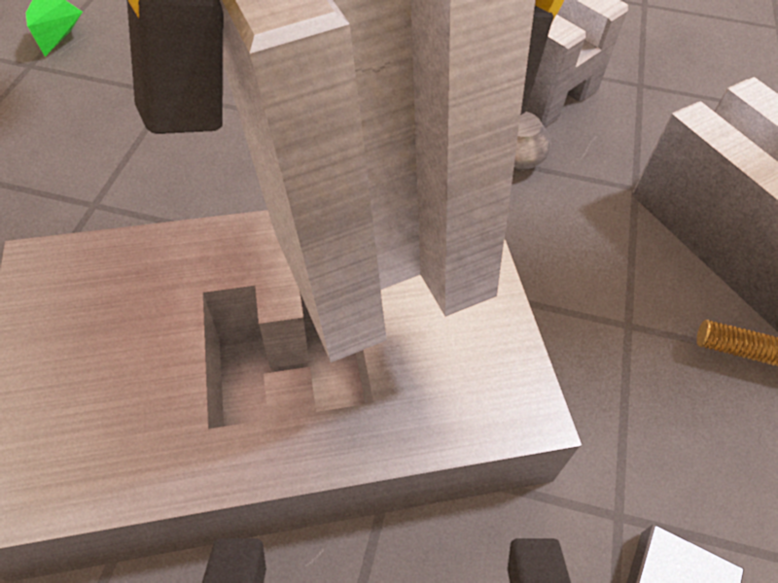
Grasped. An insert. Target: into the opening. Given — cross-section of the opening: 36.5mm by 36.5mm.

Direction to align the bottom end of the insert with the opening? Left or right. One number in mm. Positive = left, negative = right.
22.6
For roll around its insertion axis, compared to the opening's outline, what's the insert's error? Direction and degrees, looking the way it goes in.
Counterclockwise 12°
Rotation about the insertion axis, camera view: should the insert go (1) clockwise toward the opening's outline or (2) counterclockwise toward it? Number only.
1
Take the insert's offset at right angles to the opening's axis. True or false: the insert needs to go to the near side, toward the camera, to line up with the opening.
True
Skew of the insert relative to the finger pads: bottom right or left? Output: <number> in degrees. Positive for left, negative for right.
-18
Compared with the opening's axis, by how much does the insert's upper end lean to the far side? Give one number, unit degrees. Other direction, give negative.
2
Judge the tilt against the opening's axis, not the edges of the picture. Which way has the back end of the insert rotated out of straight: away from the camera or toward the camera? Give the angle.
Away from the camera, 2°
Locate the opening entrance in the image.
(283, 344)
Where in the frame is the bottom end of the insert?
(381, 267)
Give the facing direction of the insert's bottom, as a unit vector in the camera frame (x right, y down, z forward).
[0.06, 0.59, 0.81]
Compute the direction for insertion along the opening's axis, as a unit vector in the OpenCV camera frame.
[-0.04, 0.56, 0.83]
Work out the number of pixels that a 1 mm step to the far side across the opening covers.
3.7
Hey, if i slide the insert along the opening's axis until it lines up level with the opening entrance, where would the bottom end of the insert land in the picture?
(378, 332)
